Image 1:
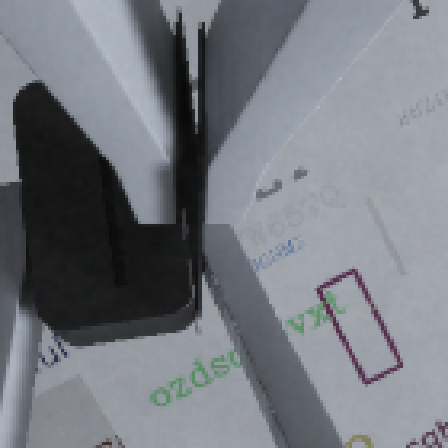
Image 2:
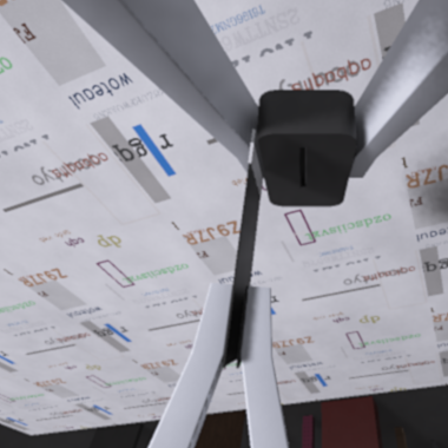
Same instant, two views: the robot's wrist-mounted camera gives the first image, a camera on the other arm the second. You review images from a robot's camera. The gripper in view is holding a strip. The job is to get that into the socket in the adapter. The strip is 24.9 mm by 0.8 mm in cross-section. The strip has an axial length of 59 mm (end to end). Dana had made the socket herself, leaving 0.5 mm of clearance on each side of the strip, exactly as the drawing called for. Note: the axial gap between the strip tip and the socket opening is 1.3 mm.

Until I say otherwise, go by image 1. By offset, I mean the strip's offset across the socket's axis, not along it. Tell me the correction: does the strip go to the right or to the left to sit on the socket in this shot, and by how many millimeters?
To the left, 10.8 millimeters

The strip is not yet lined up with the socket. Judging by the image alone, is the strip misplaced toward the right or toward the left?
Toward the right

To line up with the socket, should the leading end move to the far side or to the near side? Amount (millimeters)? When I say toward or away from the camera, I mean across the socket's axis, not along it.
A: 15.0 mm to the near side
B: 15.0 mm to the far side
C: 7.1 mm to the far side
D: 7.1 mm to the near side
B

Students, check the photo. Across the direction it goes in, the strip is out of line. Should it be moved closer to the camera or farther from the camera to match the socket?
Farther

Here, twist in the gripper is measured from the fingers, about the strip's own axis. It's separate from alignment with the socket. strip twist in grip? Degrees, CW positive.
-7°

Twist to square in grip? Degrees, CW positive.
+7°

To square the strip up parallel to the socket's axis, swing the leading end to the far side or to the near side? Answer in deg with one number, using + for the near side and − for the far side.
-4

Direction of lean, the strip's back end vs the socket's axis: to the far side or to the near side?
Far side

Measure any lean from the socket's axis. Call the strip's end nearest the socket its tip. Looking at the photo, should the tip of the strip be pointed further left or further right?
It should be pointed further right.

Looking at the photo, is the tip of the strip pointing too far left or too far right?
It's pointing too far left.

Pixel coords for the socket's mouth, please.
(111, 218)

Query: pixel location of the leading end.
(190, 270)

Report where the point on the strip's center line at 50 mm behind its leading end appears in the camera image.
(190, 134)

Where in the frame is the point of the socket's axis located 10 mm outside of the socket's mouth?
(103, 200)

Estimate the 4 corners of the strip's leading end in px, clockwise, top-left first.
(181, 210), (185, 210), (200, 333), (196, 333)

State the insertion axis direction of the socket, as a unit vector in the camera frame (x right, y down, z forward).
[0.06, 0.18, 0.98]

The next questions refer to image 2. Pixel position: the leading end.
(259, 151)

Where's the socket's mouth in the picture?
(303, 169)

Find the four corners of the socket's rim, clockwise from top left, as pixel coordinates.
(299, 148), (305, 148), (305, 187), (301, 187)

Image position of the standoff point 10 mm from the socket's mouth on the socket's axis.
(302, 196)

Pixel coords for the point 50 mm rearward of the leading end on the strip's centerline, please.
(238, 322)

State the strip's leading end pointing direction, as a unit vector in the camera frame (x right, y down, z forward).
[0.07, -0.96, 0.28]

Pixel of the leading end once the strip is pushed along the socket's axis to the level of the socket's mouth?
(259, 148)

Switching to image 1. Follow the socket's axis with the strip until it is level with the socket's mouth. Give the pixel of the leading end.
(191, 272)
